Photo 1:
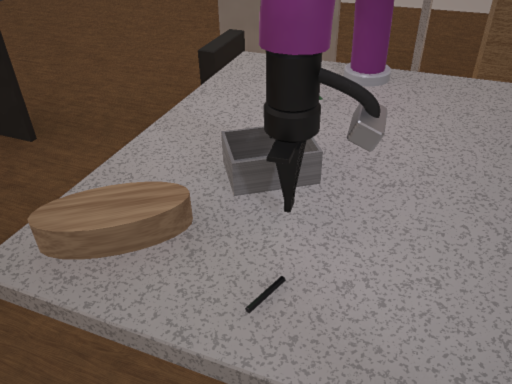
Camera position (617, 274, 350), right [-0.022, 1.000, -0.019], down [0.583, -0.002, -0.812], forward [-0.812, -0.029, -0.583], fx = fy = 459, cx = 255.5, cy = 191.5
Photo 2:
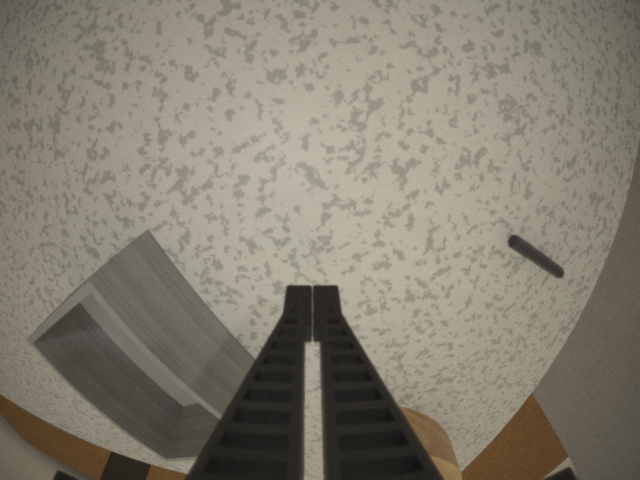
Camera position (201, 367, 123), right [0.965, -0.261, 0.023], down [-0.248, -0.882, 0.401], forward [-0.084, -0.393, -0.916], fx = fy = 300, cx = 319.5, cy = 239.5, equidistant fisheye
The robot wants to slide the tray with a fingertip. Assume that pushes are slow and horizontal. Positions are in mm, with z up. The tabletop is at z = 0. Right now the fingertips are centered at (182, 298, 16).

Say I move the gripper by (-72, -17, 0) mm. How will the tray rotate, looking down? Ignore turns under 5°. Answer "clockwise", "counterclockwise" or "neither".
neither

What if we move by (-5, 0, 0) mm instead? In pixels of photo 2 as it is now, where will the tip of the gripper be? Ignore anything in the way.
(300, 294)

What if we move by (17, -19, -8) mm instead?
(357, 306)

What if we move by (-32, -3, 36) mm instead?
(229, 371)
